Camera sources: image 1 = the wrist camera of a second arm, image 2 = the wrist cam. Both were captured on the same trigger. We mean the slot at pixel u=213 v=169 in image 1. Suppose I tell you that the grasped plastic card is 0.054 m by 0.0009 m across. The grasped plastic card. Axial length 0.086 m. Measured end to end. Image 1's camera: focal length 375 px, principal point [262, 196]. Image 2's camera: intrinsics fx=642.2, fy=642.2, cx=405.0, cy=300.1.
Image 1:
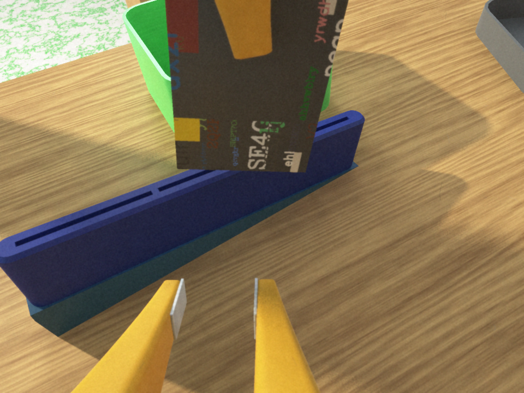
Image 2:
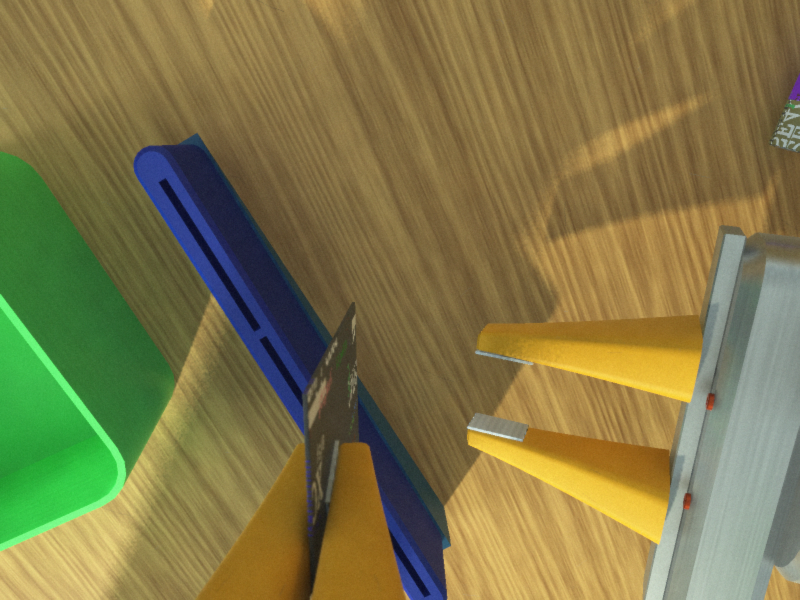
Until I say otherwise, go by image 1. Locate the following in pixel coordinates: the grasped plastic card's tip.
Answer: [242, 170]

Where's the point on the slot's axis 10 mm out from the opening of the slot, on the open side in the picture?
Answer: [212, 153]

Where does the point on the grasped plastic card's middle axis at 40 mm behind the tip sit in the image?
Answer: [250, 83]

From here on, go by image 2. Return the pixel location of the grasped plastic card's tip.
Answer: [356, 386]

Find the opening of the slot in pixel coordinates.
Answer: [306, 406]

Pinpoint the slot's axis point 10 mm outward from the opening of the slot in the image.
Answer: [301, 418]

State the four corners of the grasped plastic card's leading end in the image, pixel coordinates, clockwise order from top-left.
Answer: [352, 306], [355, 306], [359, 463], [356, 463]

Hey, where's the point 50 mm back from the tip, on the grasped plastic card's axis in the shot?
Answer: [336, 453]

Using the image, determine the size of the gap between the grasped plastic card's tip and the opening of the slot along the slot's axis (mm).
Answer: 16 mm

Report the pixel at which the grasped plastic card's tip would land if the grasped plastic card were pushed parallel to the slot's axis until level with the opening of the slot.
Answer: [359, 368]

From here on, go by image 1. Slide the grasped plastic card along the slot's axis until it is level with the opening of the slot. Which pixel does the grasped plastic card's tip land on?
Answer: [242, 196]

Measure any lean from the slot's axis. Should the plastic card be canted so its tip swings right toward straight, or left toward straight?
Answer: Right

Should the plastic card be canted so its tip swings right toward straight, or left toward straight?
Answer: Right

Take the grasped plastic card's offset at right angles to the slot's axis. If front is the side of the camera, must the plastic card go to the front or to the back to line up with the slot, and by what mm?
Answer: To the back, 19 mm.

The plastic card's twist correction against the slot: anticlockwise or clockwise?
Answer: The twist correction is anticlockwise.

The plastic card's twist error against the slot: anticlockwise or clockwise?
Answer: The twist error is clockwise.

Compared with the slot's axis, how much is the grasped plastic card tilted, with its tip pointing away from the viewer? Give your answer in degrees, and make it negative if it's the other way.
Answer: -1

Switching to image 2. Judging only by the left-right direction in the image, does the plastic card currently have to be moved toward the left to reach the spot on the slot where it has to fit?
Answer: Yes

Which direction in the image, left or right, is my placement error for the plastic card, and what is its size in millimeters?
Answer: Right, 14 mm
